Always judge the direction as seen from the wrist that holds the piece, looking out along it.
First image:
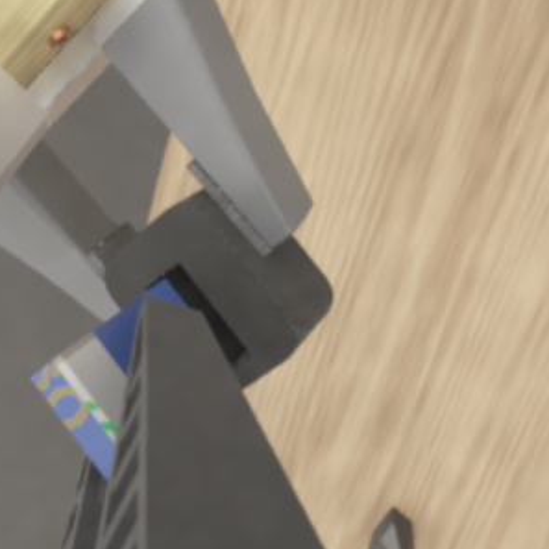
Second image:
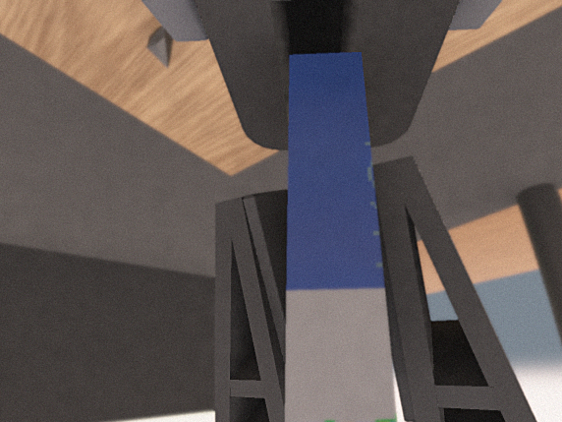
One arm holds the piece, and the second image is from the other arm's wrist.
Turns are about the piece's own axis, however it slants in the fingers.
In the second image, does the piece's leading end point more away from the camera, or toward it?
away

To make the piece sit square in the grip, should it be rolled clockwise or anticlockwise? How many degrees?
anticlockwise, 22°

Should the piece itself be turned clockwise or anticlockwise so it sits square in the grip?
anticlockwise
